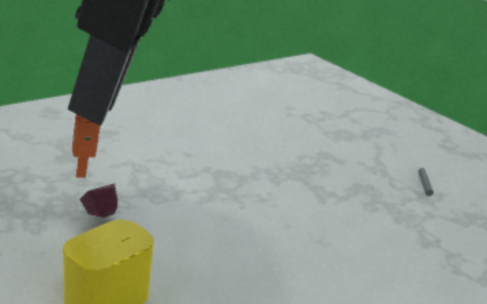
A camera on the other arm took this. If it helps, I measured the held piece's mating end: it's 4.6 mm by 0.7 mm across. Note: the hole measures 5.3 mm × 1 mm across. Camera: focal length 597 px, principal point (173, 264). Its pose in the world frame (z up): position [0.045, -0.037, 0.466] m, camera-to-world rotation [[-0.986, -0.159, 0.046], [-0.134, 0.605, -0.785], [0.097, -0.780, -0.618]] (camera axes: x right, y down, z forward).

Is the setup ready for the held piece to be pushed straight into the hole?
Not yet. Swing the held piece's rear end 6° left and 8° farther from the camera, pivoting on its tip. Turn it 27° counterclockwise, as seen from its rear end. Shift the held piece 20.6 mm right and 23.6 mm closer to the camera. Then guide it straight in.
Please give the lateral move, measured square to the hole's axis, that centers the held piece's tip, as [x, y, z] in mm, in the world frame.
[-25.1, 18.8, 0.0]
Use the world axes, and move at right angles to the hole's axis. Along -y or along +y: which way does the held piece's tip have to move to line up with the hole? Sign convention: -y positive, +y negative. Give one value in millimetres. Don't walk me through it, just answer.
-18.8
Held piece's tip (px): (80, 177)
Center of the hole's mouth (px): (125, 239)
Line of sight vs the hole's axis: 54°
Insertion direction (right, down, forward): [-0.10, 0.78, 0.62]
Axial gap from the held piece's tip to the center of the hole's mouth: 16.7 mm
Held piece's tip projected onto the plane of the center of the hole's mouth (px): (80, 208)
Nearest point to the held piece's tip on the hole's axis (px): (127, 207)
